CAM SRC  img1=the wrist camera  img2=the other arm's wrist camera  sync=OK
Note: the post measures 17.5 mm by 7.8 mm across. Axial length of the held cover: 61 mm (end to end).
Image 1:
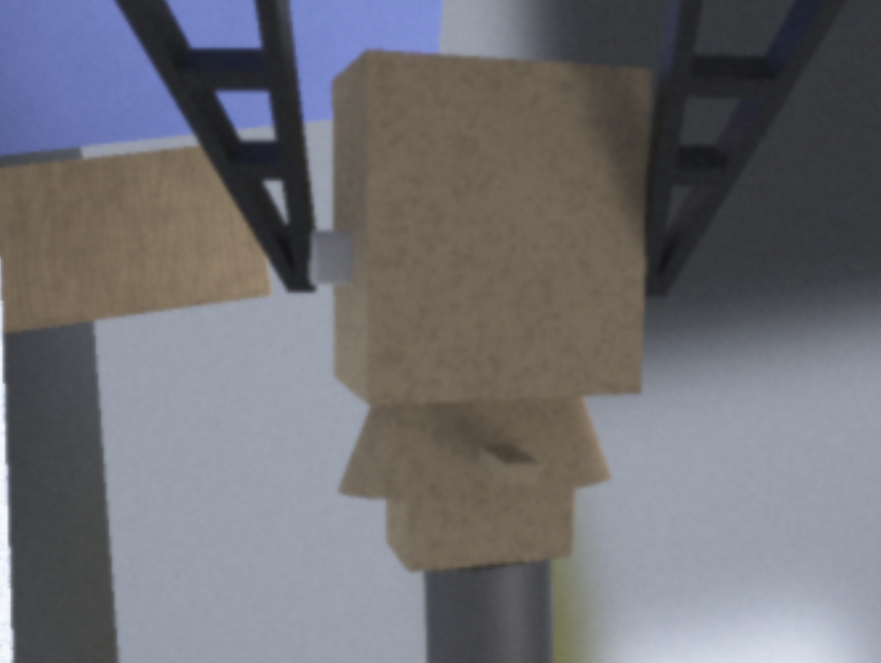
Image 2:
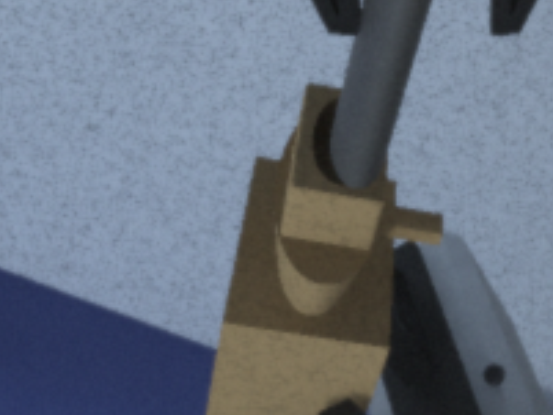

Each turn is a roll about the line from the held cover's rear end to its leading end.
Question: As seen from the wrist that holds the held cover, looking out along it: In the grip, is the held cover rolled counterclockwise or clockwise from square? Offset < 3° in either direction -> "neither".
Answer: counterclockwise
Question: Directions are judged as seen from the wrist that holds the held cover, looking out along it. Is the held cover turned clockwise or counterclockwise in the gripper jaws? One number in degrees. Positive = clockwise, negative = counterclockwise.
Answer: -18
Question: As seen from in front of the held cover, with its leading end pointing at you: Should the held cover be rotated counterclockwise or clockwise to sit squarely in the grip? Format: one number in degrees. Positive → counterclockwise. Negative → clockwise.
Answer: +18
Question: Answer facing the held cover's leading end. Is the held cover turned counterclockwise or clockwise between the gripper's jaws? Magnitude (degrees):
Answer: 18° clockwise
